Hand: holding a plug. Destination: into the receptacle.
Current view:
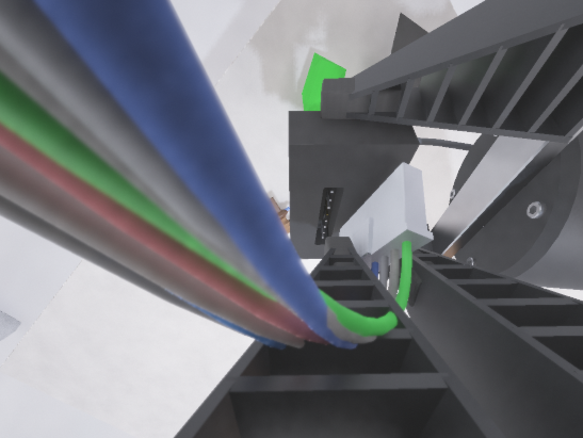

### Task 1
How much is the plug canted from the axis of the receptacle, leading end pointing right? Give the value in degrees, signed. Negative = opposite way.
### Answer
11.4
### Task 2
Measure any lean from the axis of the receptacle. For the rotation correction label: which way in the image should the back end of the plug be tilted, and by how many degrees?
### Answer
Right, 11.4°
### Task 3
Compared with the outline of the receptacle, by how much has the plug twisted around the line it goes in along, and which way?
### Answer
Clockwise, 18.0°.
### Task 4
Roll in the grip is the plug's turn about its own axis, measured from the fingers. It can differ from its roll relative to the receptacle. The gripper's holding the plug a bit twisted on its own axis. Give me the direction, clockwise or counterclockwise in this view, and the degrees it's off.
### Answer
Clockwise, 18.1°
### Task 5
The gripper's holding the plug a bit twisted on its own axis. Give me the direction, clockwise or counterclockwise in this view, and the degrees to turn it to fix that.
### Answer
Counterclockwise, 18.1°
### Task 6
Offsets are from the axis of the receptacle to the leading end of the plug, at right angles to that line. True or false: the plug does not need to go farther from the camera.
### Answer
False
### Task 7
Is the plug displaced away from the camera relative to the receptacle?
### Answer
No
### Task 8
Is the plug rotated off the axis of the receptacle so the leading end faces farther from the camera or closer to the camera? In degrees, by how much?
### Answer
4.3° farther
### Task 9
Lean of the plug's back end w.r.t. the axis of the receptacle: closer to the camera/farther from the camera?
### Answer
Closer
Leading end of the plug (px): (373, 205)
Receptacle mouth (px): (327, 220)
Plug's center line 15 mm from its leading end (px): (372, 241)
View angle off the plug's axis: 47.2°
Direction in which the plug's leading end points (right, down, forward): [0.19, -0.86, 0.48]
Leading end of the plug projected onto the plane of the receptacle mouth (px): (371, 195)
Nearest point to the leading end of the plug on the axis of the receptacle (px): (327, 230)
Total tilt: 12.1°
